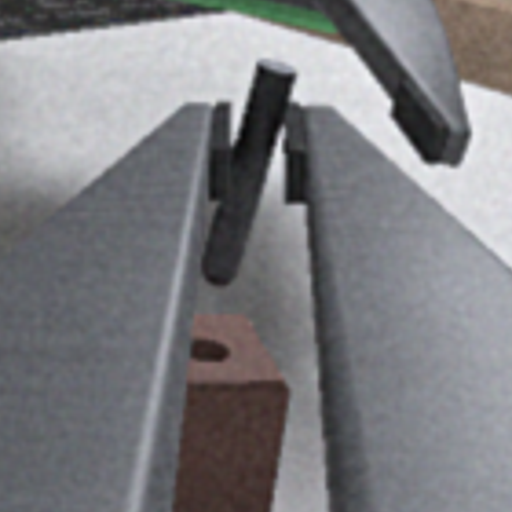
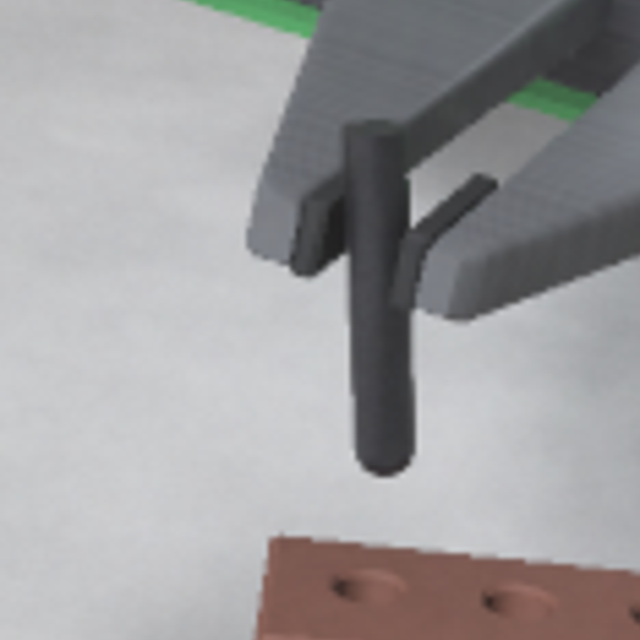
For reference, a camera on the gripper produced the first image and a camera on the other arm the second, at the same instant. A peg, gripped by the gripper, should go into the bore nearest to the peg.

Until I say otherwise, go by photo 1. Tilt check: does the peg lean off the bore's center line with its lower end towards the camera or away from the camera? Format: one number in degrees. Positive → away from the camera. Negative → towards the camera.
-1
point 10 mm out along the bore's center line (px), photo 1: (215, 276)
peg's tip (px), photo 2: (385, 474)
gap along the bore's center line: 9.4 mm

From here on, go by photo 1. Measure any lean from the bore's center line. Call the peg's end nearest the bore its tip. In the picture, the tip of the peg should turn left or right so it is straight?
right
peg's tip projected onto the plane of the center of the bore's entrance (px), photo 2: (373, 581)
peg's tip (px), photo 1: (214, 284)
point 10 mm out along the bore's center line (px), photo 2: (382, 472)
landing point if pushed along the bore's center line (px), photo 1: (205, 354)
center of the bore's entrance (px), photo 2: (369, 586)
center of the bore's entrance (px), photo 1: (205, 350)

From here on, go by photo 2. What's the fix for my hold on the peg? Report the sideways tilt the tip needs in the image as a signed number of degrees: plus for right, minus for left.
-8°

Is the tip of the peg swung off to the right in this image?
Yes.
